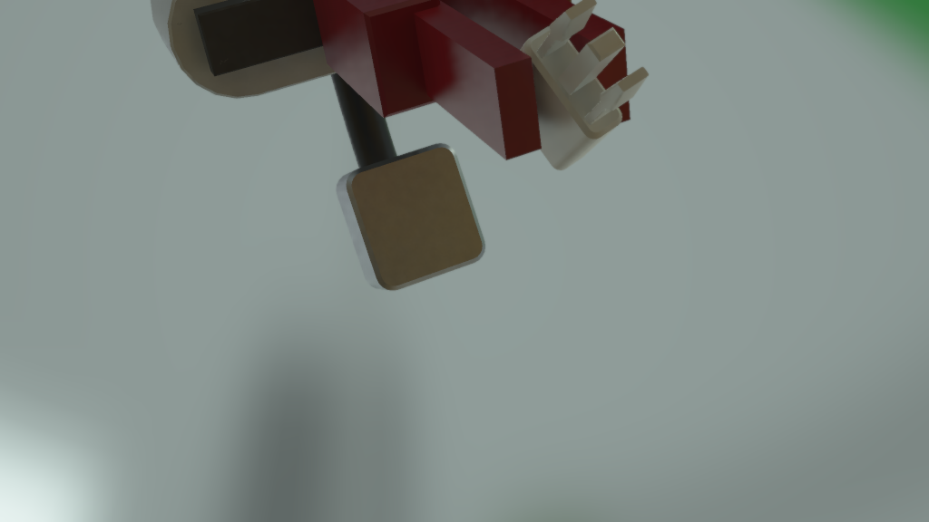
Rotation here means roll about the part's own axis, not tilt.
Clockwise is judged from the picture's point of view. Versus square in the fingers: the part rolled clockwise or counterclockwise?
Counterclockwise
